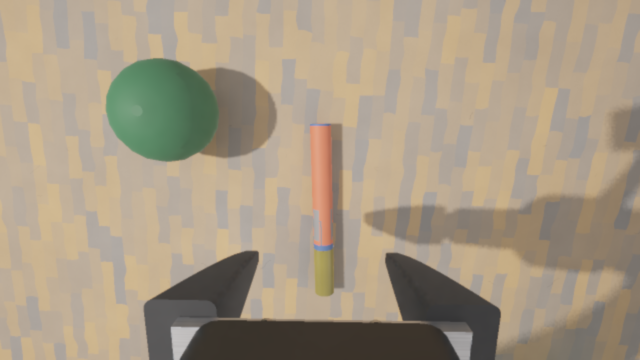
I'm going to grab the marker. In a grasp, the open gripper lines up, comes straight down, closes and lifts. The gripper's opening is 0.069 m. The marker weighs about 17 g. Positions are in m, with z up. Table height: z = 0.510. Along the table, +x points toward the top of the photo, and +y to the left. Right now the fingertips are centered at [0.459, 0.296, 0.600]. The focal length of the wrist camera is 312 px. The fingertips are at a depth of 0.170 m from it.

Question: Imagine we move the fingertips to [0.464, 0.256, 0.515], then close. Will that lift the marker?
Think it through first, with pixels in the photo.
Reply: Open fingertips: [330, 205] and [415, 206]
Their height above the table: 0.005 m
Way in: a finger hits the marker at [324, 211].
Answer: No

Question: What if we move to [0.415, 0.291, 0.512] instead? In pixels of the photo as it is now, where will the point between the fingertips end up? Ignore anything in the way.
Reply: [329, 260]

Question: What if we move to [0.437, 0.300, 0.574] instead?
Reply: [316, 271]

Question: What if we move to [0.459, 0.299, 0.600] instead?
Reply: [318, 256]

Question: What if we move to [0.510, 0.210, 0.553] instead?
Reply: [453, 155]

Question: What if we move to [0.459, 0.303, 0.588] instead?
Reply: [311, 247]

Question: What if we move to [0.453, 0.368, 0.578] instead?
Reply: [207, 251]

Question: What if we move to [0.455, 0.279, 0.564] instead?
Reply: [348, 240]
